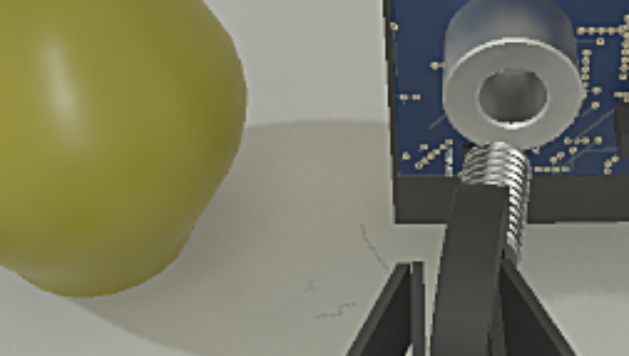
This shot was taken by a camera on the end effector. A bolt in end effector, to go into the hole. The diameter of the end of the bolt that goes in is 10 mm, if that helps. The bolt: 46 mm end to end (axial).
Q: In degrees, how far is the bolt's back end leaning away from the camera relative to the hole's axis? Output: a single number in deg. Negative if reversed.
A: -1
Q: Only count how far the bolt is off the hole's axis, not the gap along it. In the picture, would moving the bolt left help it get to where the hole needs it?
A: No
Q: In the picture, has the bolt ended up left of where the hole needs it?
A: Yes
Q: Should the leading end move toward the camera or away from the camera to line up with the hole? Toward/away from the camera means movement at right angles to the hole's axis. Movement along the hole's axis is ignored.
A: Toward
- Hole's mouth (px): (513, 98)
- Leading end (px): (497, 166)
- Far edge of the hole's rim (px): (514, 125)
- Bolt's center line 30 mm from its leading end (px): (471, 323)
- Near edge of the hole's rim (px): (511, 70)
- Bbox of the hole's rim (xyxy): [479, 70, 547, 125]
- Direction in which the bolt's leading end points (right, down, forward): [0.24, -0.48, 0.84]
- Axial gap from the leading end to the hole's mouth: 12.1 mm
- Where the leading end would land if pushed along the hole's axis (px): (495, 114)
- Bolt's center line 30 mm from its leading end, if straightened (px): (501, 327)
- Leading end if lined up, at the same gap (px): (516, 150)
